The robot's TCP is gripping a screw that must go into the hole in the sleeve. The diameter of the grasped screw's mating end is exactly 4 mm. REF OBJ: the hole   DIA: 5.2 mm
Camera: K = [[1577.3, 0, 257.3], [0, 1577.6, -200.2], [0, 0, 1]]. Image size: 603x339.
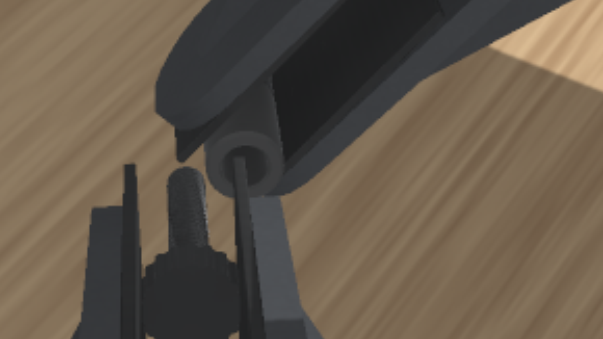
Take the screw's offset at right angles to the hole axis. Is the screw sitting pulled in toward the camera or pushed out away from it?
Pulled in toward the camera, 5 mm.
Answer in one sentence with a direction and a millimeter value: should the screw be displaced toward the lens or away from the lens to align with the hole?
It should be displaced 5 mm away from the lens.
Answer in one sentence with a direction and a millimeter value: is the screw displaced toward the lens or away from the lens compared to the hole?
It is displaced 5 mm toward the lens.
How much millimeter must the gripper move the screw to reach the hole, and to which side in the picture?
6 mm to the right
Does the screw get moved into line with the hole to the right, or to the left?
right
